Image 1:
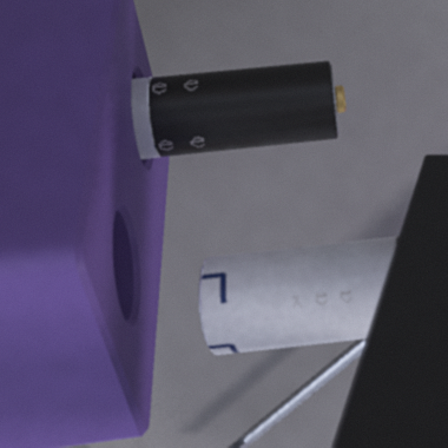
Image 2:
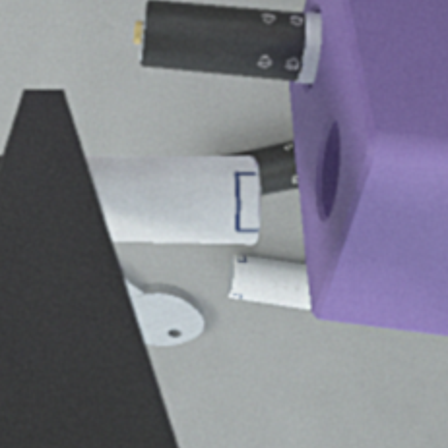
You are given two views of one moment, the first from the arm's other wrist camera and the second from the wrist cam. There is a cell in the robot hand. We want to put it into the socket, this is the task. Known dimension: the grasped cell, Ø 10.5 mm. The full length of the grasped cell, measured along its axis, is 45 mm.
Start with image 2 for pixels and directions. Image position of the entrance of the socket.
(327, 168)
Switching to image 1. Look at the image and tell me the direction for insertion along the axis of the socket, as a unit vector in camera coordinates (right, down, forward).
[-0.99, 0.10, -0.12]
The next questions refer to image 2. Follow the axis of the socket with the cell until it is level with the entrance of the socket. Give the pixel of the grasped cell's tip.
(333, 208)
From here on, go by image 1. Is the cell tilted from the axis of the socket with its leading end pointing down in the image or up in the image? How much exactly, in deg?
Up, 0.6°
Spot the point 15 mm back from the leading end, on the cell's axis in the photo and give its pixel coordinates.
(348, 290)
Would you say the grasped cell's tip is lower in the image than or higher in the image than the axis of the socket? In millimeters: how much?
Lower, 5 mm
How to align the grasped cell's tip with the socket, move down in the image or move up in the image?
Up
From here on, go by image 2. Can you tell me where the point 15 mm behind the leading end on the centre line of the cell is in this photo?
(131, 198)
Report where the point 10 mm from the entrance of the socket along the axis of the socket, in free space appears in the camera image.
(246, 159)
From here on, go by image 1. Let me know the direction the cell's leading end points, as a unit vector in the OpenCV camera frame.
[-0.99, 0.11, -0.02]
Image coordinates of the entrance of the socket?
(127, 264)
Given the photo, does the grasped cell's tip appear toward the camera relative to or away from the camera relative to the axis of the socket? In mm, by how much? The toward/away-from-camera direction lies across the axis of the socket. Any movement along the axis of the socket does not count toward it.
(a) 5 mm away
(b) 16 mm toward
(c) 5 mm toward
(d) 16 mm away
c
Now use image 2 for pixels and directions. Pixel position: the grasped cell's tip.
(255, 200)
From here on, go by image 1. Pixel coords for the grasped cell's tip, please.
(209, 305)
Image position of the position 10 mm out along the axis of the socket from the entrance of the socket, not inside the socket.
(218, 254)
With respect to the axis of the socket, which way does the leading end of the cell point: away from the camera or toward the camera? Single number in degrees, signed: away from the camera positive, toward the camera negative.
5.7
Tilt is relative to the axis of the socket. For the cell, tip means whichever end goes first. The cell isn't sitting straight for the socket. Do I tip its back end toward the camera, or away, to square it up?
Away
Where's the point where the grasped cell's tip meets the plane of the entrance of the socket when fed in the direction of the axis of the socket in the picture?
(122, 316)
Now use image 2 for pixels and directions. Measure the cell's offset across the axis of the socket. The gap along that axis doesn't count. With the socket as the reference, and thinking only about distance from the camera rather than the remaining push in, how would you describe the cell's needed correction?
Further from the camera
